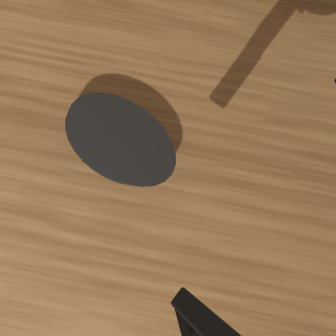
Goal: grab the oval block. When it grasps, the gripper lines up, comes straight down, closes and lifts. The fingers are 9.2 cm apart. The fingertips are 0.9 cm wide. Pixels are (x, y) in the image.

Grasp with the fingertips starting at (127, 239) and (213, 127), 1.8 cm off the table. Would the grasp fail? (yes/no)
yes
